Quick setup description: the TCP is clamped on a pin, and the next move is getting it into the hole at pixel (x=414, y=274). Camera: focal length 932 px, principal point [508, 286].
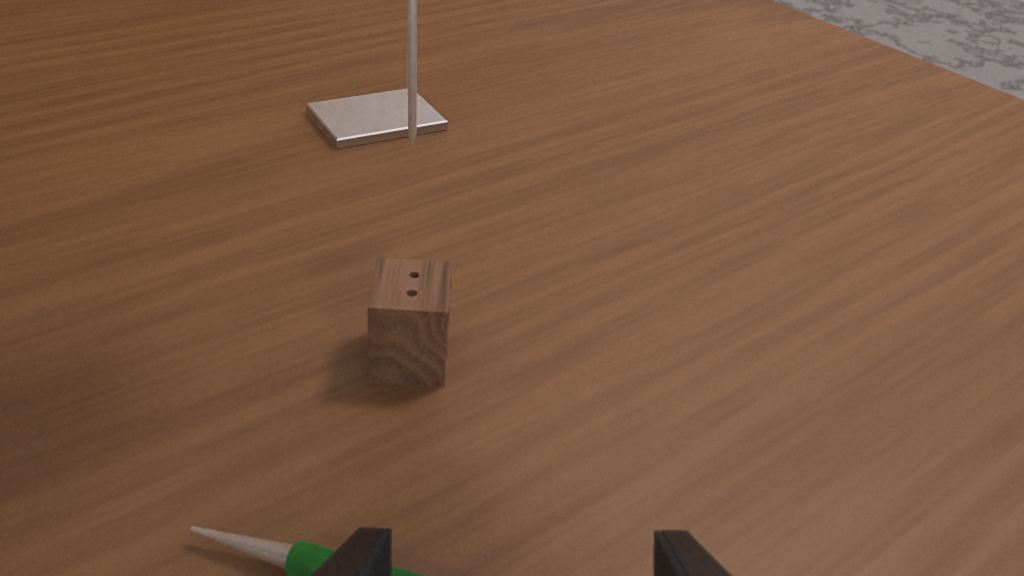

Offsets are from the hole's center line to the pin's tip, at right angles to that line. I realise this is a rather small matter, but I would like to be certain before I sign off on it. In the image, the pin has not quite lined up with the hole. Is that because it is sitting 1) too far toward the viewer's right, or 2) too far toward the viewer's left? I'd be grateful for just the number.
2
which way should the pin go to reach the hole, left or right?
right
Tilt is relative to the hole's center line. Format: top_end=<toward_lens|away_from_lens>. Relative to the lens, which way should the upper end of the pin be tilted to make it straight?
top_end=toward_lens
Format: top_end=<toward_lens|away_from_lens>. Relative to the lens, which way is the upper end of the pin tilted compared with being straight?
top_end=away_from_lens
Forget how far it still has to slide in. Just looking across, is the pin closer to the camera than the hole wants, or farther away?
farther away
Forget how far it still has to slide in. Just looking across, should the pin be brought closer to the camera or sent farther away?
closer
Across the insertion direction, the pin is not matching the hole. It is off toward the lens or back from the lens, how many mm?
Back from the lens, 7 mm.
